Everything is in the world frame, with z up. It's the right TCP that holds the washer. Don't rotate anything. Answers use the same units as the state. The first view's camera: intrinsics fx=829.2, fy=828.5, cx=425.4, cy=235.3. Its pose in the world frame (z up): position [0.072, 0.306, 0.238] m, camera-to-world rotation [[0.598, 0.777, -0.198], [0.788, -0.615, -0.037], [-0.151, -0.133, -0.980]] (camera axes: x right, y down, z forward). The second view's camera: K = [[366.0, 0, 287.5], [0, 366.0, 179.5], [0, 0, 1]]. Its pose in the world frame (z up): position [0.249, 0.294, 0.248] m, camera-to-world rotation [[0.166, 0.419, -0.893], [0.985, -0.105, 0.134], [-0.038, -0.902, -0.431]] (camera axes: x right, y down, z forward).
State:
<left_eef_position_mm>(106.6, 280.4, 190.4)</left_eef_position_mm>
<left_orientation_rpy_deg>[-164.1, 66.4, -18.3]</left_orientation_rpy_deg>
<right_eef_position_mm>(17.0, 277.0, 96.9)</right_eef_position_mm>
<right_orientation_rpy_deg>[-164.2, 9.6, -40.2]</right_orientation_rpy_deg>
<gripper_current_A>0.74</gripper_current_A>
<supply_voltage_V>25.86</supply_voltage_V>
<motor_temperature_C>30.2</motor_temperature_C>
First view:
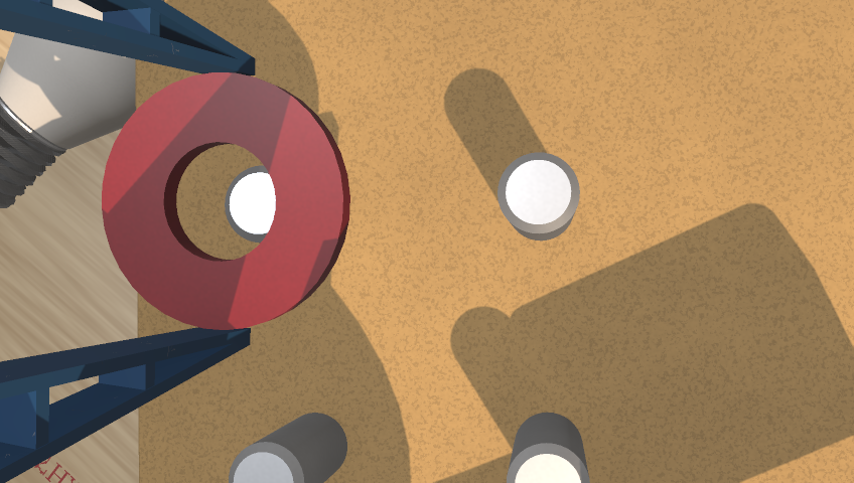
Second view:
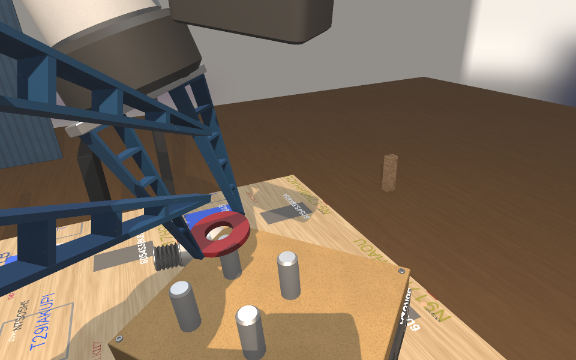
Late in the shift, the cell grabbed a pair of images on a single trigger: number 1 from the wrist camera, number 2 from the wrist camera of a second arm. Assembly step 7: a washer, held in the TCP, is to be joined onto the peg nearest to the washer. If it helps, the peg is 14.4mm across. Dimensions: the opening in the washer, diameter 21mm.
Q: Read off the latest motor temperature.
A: 30.2 C
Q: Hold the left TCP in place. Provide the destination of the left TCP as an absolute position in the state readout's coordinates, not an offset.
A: (106.6, 280.4, 190.4)
